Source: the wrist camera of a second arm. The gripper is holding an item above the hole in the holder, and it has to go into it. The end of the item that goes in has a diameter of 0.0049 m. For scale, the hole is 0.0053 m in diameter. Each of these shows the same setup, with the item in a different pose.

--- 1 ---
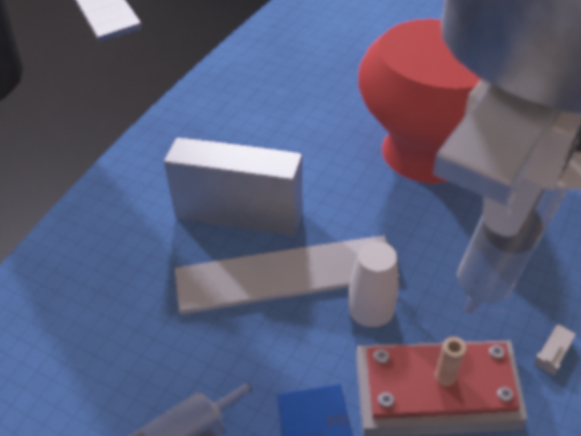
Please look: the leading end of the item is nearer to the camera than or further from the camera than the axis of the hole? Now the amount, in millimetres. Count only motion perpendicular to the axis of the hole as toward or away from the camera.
further, 5.4 mm
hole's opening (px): (454, 346)
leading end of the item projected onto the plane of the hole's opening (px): (461, 336)

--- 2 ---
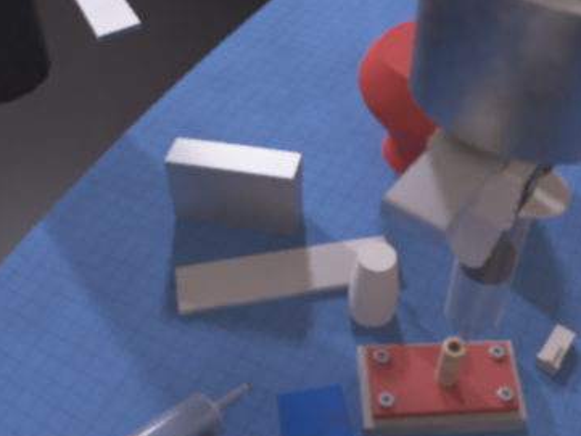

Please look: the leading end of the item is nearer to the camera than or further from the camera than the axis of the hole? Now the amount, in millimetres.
0.0 mm
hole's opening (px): (454, 346)
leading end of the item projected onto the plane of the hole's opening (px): (462, 348)

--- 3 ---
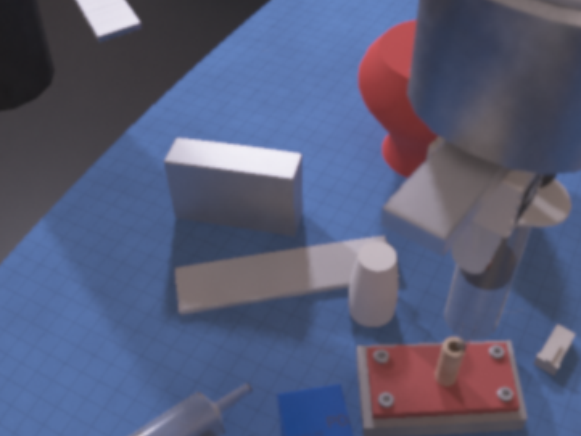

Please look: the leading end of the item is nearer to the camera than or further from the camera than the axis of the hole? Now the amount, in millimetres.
further, 1.2 mm
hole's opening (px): (454, 346)
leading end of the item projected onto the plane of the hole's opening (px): (462, 346)

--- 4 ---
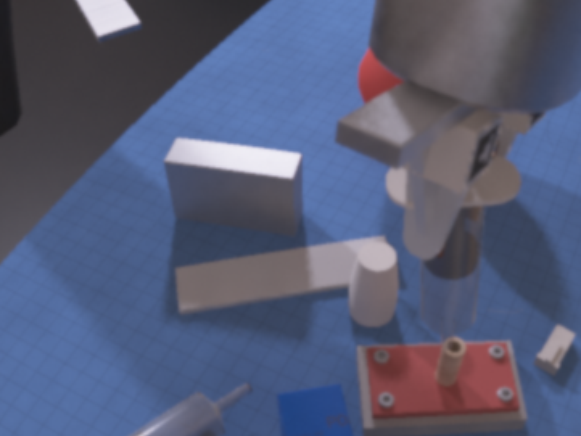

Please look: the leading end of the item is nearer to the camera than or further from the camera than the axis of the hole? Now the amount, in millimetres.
nearer, 3.2 mm
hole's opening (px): (454, 346)
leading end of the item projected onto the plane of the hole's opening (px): (445, 351)

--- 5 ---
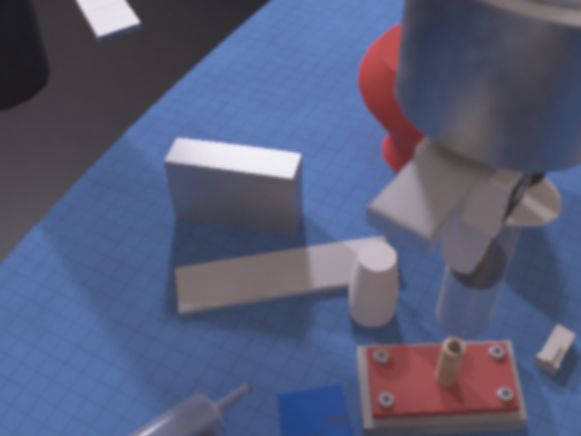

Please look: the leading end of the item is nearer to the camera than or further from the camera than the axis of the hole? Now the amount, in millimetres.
0.0 mm
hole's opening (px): (454, 346)
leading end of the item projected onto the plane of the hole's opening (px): (454, 346)

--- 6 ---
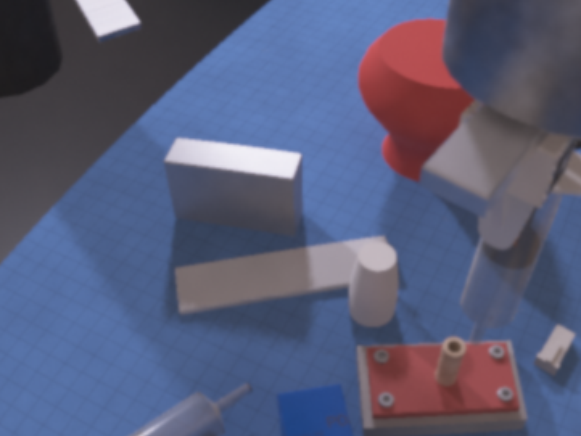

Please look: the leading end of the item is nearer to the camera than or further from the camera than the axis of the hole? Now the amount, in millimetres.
nearer, 1.6 mm
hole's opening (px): (454, 346)
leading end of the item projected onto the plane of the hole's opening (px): (470, 355)

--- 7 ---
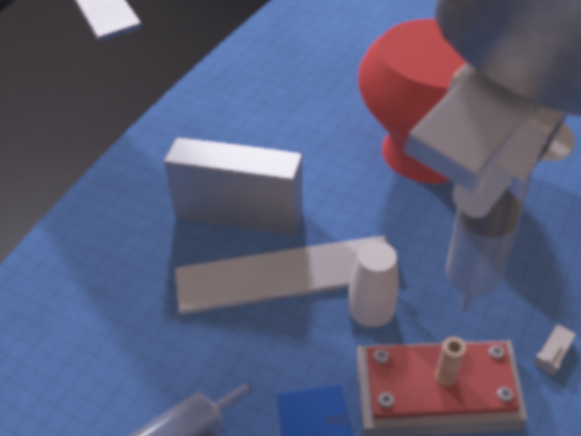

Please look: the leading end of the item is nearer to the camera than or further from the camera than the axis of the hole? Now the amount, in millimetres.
further, 4.2 mm
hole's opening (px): (454, 346)
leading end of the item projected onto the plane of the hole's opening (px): (457, 337)

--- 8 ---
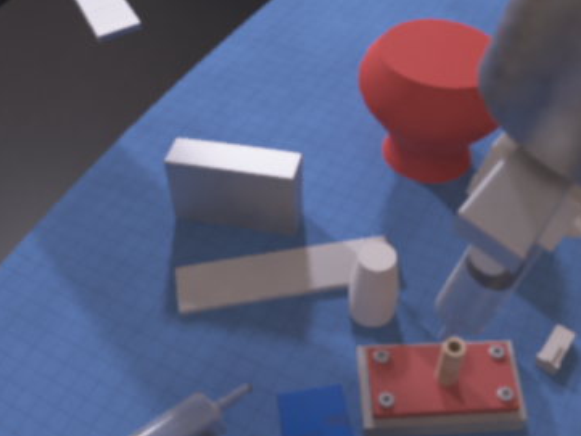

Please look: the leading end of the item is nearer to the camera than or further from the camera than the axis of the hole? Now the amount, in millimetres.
nearer, 2.5 mm
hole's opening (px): (454, 346)
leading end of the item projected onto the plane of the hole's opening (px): (441, 348)
